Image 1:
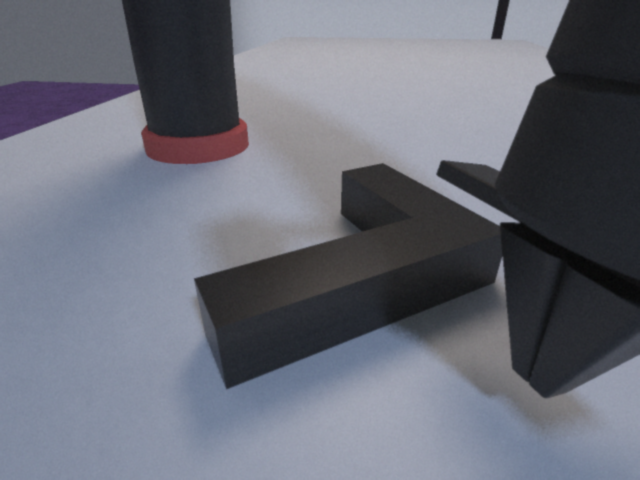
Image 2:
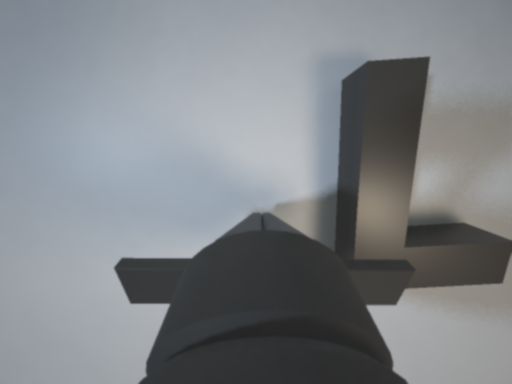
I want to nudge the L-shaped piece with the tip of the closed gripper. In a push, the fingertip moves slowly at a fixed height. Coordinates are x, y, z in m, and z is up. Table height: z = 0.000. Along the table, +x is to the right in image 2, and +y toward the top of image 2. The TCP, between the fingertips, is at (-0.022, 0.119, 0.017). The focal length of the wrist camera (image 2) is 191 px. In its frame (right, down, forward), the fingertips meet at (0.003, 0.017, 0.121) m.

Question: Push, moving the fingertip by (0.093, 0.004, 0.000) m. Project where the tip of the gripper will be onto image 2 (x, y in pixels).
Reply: (409, 212)

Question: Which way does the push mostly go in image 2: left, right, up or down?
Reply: right

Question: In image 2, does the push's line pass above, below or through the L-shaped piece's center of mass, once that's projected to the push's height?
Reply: Through it

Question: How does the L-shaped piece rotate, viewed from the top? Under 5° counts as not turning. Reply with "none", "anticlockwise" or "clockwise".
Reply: none
